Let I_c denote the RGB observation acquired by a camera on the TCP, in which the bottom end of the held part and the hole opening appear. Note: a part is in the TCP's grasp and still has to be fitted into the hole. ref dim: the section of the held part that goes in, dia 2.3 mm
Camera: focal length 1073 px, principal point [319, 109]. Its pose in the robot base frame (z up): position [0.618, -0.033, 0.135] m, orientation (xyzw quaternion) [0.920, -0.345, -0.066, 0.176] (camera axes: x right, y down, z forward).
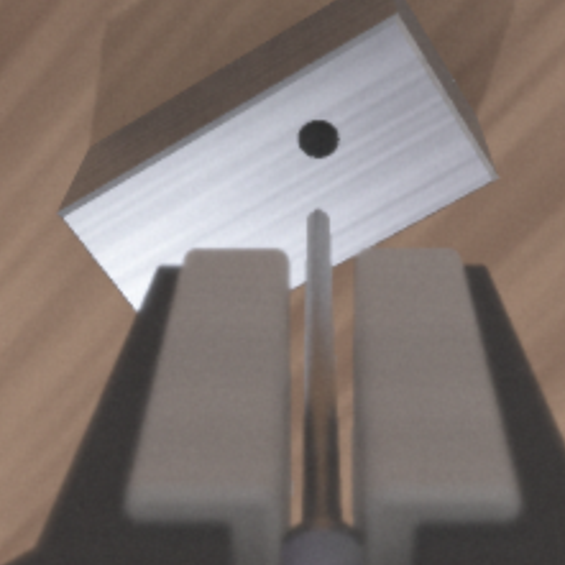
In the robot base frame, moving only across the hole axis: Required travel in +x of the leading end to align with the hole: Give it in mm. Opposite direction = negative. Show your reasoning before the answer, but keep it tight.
Move right ≈ 0.0 mm, along [0.75, -0.66, 0.00]
Move away from the camera ≈ -0.5 mm, along [-0.66, -0.75, 0.00]
x: 0.0 × 0.75 + -0.5 × -0.66 = 0.3 mm
=> 0.3
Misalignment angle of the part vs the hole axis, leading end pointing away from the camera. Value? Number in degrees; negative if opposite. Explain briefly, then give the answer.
If it were straight, the part would be seen about 27° from end-on
It's seen about 20° from end-on
Its rear end leans 27 - 20 = 7° toward the camera, so its leading end points away from the camera
=> 7
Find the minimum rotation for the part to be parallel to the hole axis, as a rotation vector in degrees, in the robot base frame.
[5, -5, 0]
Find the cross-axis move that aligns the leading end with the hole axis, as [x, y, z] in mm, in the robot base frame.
[0.4, 0.4, 0.0]
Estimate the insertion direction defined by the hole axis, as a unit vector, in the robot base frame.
[0.00, 0.00, -1.00]
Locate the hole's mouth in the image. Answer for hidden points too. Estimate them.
[318, 139]
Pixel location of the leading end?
[318, 209]
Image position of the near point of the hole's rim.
[318, 119]
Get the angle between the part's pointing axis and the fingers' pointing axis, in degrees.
7°
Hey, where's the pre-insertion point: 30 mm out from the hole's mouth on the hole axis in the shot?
[318, 270]
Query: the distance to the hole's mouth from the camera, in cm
12.4 cm
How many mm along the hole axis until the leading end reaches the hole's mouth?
16.8 mm
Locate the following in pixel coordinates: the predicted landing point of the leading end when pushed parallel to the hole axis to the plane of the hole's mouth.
[318, 143]
